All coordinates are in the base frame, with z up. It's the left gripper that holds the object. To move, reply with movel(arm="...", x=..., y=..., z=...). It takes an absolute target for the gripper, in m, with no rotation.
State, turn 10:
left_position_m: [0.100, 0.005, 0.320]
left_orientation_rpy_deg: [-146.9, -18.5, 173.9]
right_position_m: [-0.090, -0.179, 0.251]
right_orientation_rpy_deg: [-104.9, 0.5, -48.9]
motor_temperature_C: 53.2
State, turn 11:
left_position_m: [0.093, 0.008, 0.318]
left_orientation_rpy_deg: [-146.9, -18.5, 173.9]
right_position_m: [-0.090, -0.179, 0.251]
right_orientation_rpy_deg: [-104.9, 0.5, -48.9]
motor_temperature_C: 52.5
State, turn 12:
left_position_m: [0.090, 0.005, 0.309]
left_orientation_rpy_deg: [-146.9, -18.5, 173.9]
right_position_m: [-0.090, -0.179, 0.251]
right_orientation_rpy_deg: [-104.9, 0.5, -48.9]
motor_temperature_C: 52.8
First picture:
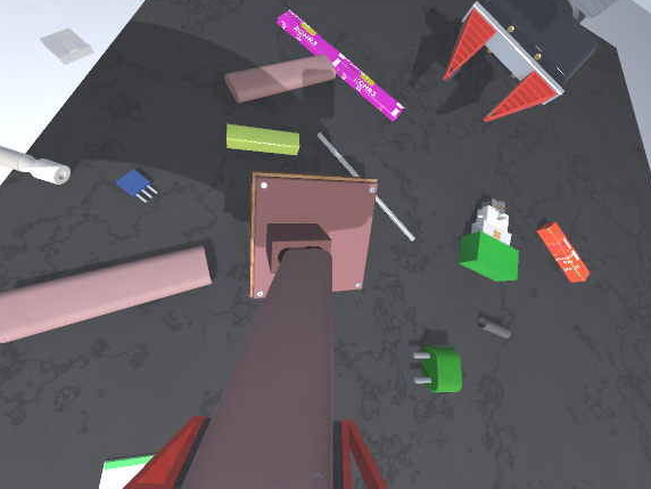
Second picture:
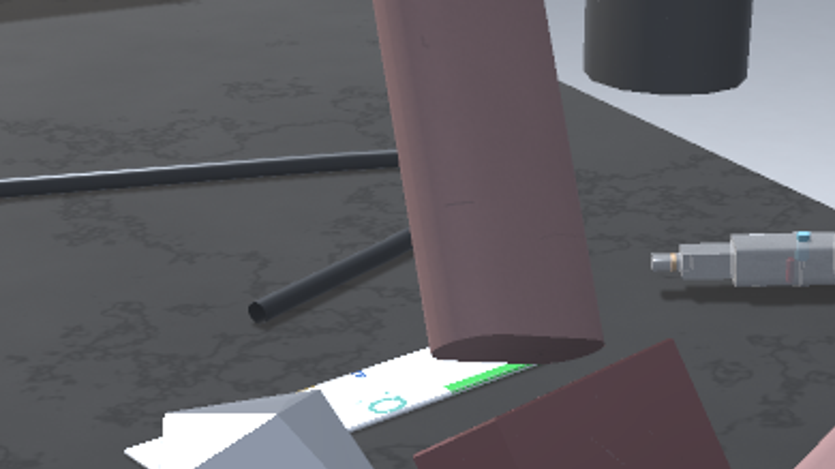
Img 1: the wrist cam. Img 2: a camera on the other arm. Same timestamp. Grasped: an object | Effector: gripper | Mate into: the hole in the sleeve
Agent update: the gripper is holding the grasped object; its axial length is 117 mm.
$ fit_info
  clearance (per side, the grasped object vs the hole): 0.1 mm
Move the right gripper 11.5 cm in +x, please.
movel(arm="right", x=0.025, y=-0.179, z=0.251)
